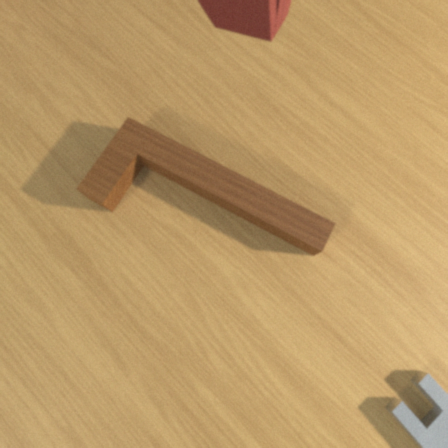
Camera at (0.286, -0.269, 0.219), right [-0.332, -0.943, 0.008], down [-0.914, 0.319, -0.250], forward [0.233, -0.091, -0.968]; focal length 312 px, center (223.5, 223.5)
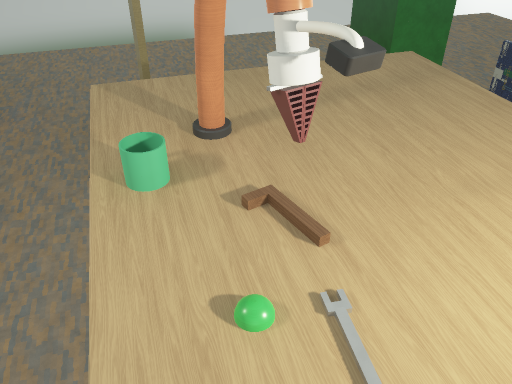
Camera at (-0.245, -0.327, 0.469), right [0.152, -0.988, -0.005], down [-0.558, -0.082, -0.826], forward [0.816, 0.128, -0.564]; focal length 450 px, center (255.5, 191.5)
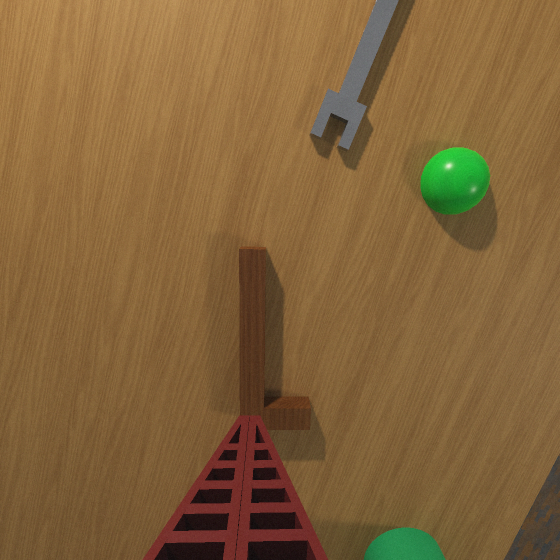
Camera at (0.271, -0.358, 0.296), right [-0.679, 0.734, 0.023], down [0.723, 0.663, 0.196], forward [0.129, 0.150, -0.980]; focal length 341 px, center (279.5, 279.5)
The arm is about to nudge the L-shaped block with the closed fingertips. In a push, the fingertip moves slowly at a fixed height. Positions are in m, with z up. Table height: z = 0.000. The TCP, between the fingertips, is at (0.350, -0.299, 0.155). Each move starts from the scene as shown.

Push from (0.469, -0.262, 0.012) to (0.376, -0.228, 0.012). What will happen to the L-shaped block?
It slides, and turns counterclockwise by about 35° (seen from above).

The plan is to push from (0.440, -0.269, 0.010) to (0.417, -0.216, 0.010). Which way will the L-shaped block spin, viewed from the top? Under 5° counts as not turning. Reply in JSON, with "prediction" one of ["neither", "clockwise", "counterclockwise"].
{"prediction": "counterclockwise"}

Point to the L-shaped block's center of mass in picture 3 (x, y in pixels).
(259, 355)
